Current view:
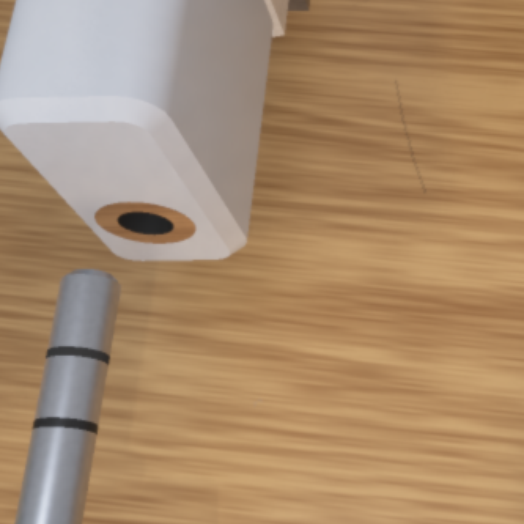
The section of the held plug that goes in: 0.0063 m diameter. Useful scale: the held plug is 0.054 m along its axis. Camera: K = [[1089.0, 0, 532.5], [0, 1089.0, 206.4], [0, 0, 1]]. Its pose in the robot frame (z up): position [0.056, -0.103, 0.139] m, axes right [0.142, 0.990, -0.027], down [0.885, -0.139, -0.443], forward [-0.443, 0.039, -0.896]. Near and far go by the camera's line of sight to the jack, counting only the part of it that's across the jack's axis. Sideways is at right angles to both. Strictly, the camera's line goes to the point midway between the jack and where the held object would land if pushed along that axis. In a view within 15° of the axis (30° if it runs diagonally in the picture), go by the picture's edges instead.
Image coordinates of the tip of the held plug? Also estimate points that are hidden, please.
x=92, y=275
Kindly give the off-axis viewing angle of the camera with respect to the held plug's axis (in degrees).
73
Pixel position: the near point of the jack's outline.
x=148, y=212
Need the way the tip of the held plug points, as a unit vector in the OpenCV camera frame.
[0.01, -0.92, 0.39]
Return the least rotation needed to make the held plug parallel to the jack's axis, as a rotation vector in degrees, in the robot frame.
[0, -3, 1]
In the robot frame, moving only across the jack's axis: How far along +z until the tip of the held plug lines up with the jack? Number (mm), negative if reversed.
-9.7
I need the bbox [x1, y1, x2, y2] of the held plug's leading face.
[71, 268, 113, 281]
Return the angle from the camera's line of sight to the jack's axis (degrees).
66
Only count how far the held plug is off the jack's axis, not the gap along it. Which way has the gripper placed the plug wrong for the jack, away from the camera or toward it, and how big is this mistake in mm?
Toward the camera, 8.5 mm.
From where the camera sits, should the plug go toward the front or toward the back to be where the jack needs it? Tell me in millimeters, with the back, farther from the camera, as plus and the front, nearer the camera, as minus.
+8.5 mm
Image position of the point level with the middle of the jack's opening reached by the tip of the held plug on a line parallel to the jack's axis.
x=109, y=187
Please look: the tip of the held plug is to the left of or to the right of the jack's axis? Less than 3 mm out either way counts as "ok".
left
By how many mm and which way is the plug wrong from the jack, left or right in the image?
4.7 mm left
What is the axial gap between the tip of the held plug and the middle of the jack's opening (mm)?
11.0
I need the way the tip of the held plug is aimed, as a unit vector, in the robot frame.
[-0.99, 0.15, 0.06]
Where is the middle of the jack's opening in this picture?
x=145, y=223
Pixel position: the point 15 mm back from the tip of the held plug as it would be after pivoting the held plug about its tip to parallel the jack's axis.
x=68, y=407
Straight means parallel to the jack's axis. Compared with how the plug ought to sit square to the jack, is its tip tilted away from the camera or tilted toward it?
Toward it
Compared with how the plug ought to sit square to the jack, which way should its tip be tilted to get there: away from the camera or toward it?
Away from the camera
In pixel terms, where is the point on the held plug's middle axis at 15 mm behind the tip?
x=68, y=409
